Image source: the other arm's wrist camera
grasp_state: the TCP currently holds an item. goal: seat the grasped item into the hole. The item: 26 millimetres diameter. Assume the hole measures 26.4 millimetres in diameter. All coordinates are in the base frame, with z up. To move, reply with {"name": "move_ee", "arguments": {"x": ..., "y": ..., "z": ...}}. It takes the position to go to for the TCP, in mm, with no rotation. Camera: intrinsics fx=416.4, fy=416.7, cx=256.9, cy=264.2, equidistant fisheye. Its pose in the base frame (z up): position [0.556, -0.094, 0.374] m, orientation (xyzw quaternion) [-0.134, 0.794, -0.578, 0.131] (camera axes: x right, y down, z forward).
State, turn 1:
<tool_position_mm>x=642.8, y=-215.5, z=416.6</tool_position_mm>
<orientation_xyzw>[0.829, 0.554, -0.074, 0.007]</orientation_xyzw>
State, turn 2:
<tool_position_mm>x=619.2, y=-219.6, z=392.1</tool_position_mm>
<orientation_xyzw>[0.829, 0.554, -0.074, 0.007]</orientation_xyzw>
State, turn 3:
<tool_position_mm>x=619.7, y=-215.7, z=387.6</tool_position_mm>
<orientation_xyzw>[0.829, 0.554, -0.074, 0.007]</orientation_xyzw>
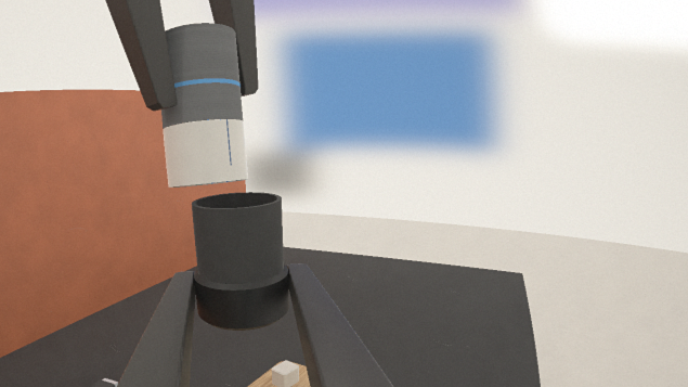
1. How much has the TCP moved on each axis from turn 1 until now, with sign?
x=-23.1, y=-0.2, z=-29.0
